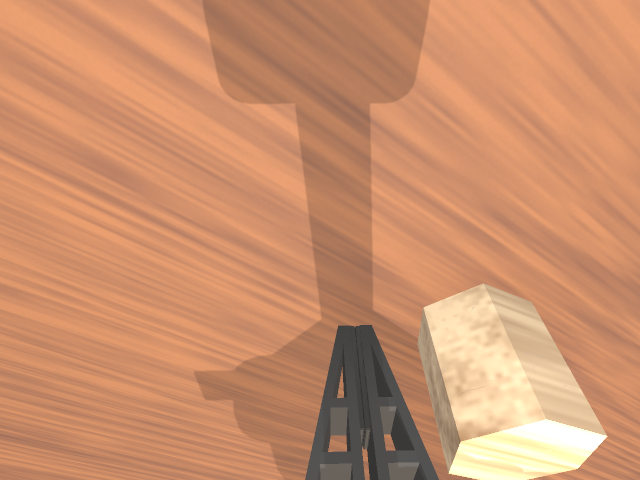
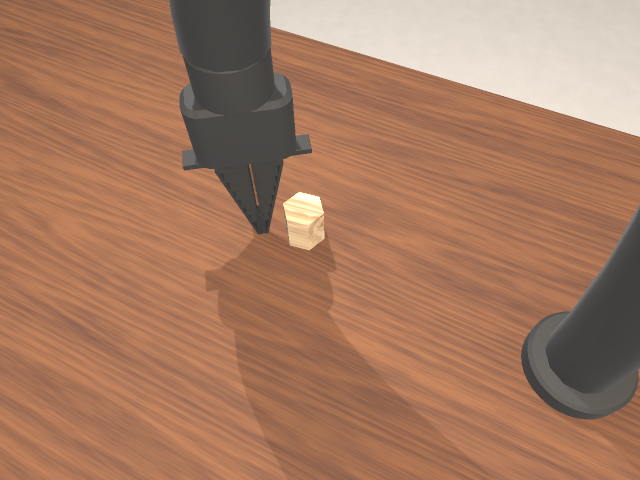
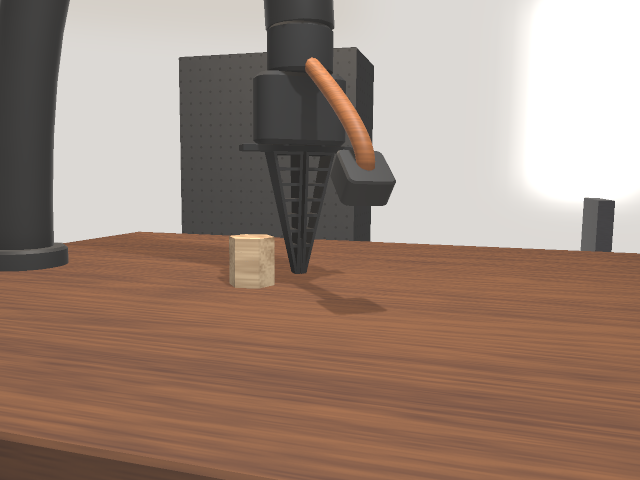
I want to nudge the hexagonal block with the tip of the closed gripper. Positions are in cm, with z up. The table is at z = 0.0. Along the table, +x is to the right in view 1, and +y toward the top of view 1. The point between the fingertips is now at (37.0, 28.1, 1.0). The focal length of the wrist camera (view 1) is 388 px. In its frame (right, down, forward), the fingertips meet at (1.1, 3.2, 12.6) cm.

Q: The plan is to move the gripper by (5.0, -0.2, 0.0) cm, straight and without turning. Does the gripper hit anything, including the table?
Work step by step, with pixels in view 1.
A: Path of the gripper's tip: (354, 336) to (505, 338)
Height above the table: 1.0 cm to 1.0 cm
After 1.2 cm, a finger hits the hexagonal block at (460, 441).
Answer: Yes.

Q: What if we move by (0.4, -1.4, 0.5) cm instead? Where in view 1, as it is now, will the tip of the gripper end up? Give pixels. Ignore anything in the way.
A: (363, 374)

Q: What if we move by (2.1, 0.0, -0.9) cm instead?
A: (411, 314)

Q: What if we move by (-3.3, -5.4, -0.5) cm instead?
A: (267, 405)

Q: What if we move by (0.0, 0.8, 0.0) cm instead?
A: (355, 322)
